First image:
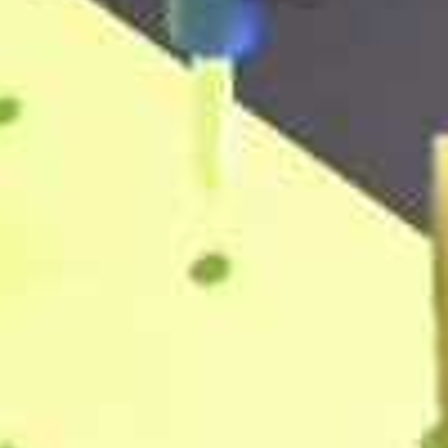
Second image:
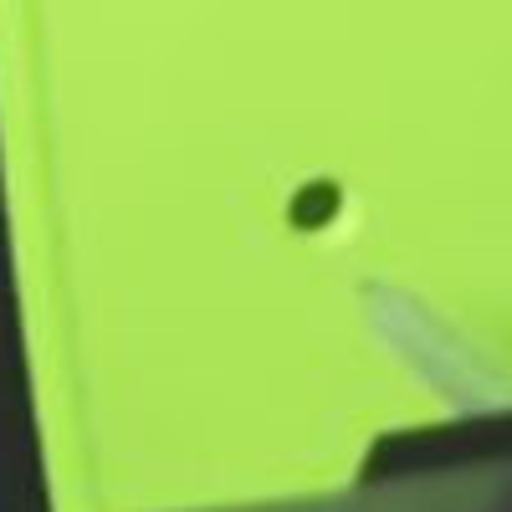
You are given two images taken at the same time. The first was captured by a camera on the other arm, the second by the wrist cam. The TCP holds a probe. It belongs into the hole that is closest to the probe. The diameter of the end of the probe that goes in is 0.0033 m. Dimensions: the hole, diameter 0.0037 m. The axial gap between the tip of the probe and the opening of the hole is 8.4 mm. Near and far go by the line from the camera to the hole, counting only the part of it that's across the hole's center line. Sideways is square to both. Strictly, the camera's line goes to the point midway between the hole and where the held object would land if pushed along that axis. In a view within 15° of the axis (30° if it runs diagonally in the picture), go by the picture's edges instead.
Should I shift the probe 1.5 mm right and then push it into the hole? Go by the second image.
Yes. It's already straight, so go ahead.
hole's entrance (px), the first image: [205, 265]
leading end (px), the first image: [209, 200]
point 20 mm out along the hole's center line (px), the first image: [207, 137]
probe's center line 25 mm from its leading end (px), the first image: [212, 27]
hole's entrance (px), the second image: [323, 212]
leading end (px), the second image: [358, 279]
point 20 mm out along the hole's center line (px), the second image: [463, 343]
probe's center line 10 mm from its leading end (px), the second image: [430, 349]
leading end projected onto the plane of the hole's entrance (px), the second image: [305, 226]
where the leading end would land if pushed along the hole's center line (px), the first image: [208, 252]
